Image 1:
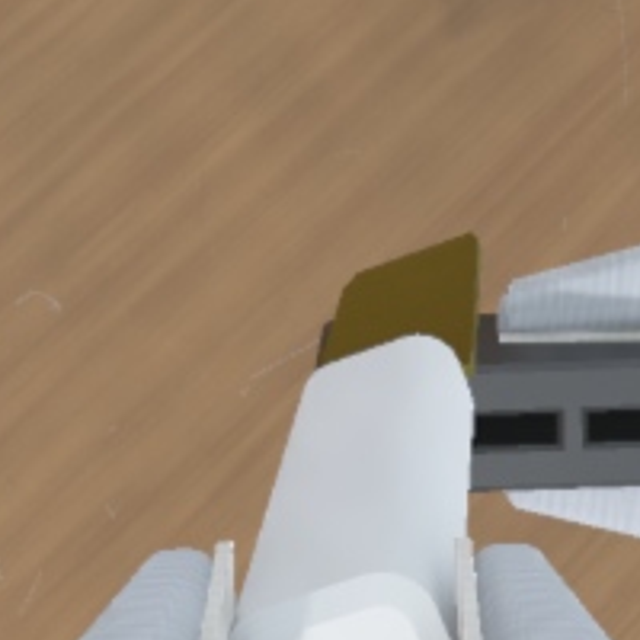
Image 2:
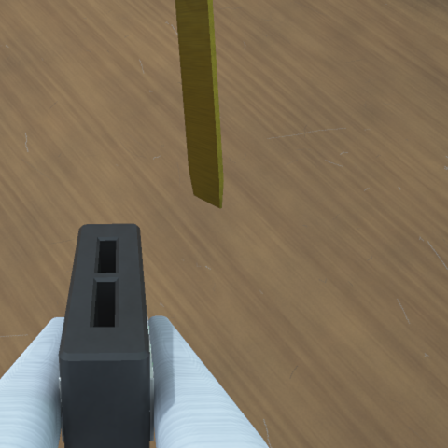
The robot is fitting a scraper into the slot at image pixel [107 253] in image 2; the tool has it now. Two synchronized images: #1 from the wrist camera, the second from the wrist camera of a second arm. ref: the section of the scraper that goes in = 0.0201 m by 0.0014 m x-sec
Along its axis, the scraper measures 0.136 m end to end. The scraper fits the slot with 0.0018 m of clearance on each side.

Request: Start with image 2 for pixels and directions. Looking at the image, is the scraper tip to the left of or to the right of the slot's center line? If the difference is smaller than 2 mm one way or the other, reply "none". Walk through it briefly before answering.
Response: Tip at (207, 201), slot at (107, 253)
Gap along the axis ≈ 12.2 mm
Pushed straight in, it lands at (205, 240)
Its miss has a component of 98.3 px right
Scale that way ≈ 3.45 px/mm
Offset = 98.3 / 3.45 = 28.5 mm
=> right
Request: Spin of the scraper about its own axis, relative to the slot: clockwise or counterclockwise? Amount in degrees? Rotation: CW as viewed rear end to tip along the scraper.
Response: counterclockwise, 19°
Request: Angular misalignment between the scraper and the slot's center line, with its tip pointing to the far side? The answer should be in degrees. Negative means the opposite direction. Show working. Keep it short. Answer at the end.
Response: If it were straight, the scraper would be seen about 71° from end-on
It's seen about 73° from end-on
Its rear end leans 73 - 71 = 2° to the far side, so its tip points to the near side
=> -2
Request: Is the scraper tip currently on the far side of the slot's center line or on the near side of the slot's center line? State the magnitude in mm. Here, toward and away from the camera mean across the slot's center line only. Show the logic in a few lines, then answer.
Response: Image 2: tip at (207, 201), slot at (107, 253)
Image 1: tip at (414, 254), slot at (479, 432)
Let g be the gap along the axis, d the offset away from image 2's camera, and s the offset to the right in image 2
s ≈ 28.5 mm
In image 2 it looks 14.4 mm out along the axis: 0.91 g + 0.41 d - 0.04 s = 14.4
In image 1 it looks -4.7 mm across the axis (right is positive): -0.98 d + 0.19 s = -4.7
Solving: g = 12.4 mm, d = 10.3 mm
=> far side, 10.3 mm
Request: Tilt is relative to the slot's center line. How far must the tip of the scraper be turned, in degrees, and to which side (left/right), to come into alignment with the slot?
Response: 6 degrees, left
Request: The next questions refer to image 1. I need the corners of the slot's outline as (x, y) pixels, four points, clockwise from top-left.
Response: (399, 419), (558, 413), (559, 445), (400, 451)
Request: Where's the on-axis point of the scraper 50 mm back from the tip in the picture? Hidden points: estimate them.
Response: (395, 358)
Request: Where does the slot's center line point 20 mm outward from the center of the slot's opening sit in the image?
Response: (485, 465)
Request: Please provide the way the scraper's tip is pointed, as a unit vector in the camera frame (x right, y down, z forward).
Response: [0.07, -0.24, 0.97]
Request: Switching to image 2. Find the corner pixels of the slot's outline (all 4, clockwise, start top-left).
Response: (99, 238), (116, 237), (115, 271), (97, 271)
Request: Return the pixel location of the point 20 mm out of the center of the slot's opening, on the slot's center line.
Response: (105, 186)
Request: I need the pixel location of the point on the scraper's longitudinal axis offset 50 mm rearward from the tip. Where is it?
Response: (194, 19)
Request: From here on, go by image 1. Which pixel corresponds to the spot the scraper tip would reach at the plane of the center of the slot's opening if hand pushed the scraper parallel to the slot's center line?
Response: (413, 241)
